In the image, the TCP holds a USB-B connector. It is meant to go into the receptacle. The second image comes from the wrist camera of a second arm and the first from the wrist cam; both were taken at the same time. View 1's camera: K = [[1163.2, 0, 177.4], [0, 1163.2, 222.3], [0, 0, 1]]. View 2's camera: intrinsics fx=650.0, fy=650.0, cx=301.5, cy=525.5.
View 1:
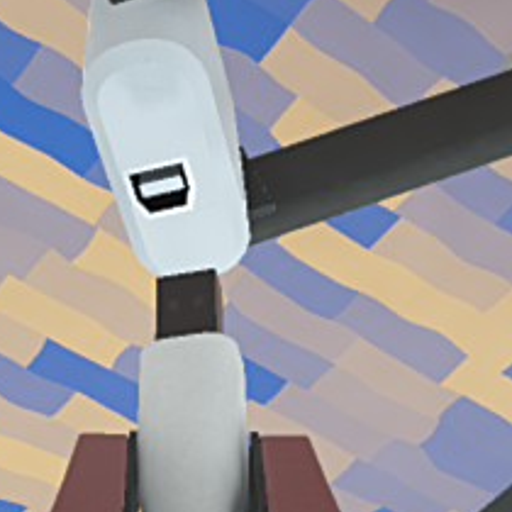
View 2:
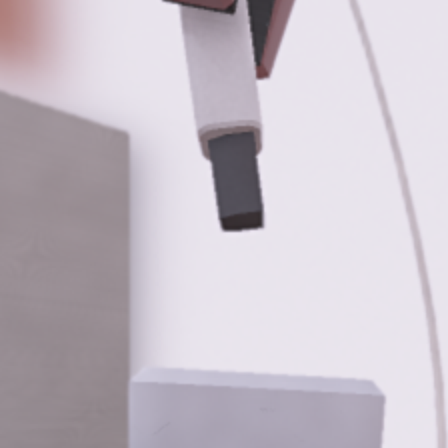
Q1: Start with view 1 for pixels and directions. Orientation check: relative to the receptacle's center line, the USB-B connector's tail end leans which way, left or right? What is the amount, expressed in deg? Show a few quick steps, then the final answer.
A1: Tip at [192, 288]
30 mm back along its center line: [193, 481]
If it were straight, that would be at [200, 449]
The difference has a component of 7.4 px left
At about 8.67 px/mm, that's 7.4 / 8.67 = 0.9 mm
Its tail end leans asin(0.9 / 30) = 2° that way, so its tip points right
Answer: 2° left
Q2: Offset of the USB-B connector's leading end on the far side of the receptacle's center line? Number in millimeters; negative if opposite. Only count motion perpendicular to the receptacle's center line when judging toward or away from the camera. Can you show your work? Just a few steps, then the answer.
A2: View 1: tip at [192, 288], receptacle at [161, 189]
View 2: tip at [242, 223], receptacle at [249, 374]
Let g be the gap along the axis, d the offset away from view 1's camera, and s the offset to the right in view 1
s ≈ 3.9 mm
In view 1 it looks 13.5 mm out along the axis: 0.54 g + 0.84 d - 0.02 s = 13.5
In view 2 it looks 23.6 mm out along the axis: 1.0 g - 0.01 d + 0.04 s = 23.6
Solving: g = 23.5 mm, d = 1.1 mm
Answer: 1.1
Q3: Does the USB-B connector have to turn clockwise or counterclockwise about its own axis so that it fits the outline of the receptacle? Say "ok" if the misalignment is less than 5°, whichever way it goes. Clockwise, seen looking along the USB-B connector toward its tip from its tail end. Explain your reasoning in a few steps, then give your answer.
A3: Across its tip, its midline runs from [163, 293] to [221, 284]
Matched to the receptacle, that would run from [163, 293] to [220, 283]
So it's rolled about 1° clockwise
Answer: ok
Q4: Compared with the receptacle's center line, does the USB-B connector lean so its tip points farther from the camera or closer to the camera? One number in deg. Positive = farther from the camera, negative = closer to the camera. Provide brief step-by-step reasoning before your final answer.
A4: If it were straight, the USB-B connector would be seen about 38° from end-on
It's seen about 48° from end-on
Its tail end leans 48 - 38 = 10° farther from the camera, so its tip points closer to the camera
Answer: -10
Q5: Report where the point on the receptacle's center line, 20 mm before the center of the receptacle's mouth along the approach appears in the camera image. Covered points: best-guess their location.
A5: [163, 267]
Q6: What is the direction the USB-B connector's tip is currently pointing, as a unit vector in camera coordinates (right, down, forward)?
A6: [0.00, -0.71, 0.70]
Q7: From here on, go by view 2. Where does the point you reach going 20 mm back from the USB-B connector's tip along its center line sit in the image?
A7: [224, 91]
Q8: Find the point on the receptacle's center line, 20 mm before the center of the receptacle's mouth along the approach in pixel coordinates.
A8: [253, 252]
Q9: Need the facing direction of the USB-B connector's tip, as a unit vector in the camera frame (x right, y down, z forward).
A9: [0.13, 0.98, 0.13]
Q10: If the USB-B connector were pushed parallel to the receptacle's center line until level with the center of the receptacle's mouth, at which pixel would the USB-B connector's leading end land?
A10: [237, 372]
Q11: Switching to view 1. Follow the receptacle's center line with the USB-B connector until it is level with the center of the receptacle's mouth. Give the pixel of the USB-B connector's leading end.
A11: [187, 194]
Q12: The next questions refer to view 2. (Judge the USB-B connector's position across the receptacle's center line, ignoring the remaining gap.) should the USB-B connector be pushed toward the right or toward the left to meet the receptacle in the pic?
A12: toward the right
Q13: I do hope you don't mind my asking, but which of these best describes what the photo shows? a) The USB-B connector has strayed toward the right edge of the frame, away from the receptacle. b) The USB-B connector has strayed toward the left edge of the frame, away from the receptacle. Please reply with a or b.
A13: b
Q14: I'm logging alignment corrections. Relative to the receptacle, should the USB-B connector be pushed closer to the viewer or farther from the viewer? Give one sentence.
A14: It should be pushed farther from the viewer.
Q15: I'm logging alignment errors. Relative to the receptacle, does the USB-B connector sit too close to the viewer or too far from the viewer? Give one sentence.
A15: It sits too close to the viewer.
